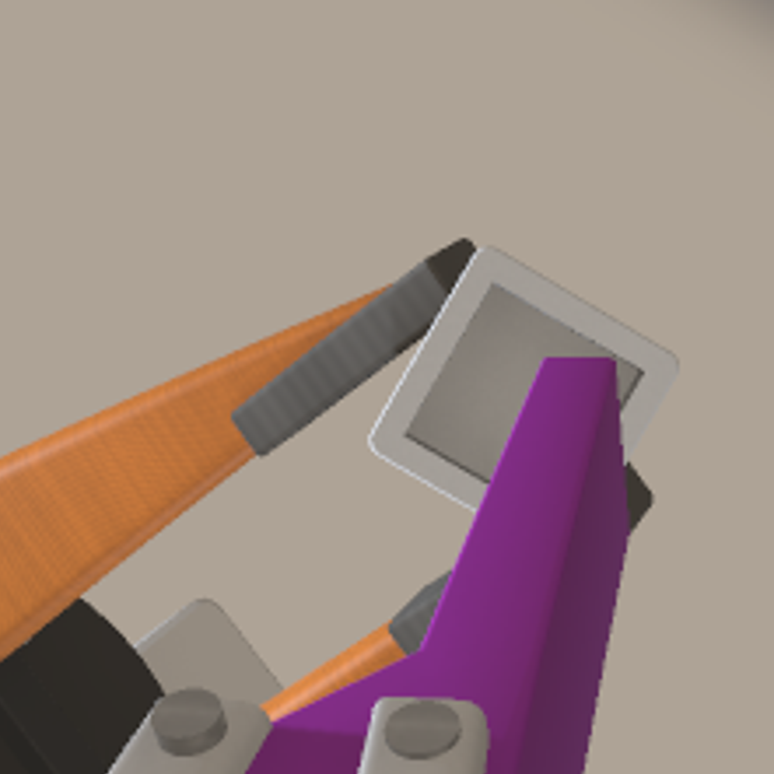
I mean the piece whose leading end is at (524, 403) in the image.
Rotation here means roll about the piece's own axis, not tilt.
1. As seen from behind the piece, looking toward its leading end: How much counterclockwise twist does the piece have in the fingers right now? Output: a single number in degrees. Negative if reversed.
-24

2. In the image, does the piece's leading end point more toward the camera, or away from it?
toward
